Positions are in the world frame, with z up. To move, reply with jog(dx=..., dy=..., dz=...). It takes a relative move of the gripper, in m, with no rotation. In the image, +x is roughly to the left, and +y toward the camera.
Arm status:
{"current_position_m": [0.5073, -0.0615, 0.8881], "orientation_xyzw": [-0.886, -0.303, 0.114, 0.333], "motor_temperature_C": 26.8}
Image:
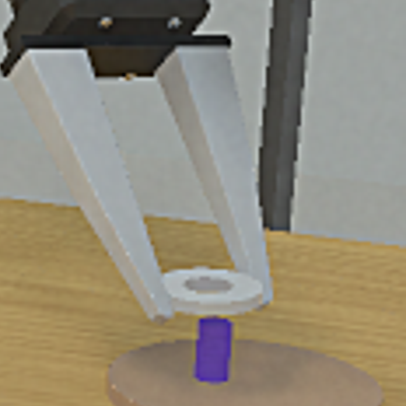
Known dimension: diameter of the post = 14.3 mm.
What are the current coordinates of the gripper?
[0.5073, -0.0615, 0.8881]
